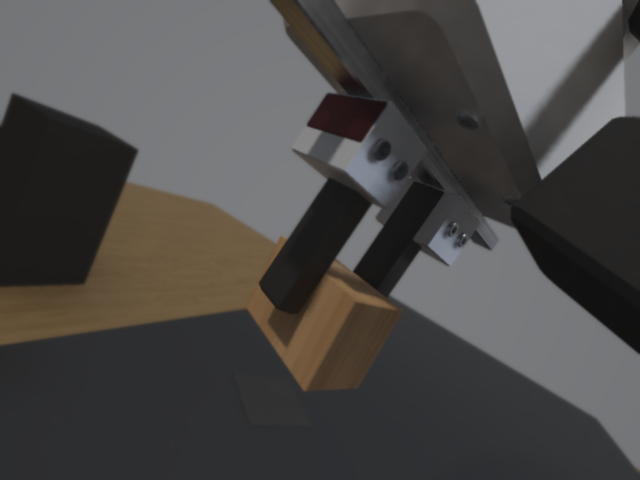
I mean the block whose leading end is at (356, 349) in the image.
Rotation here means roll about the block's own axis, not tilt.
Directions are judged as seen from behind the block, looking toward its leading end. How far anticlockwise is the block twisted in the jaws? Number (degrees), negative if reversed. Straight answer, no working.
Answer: -9
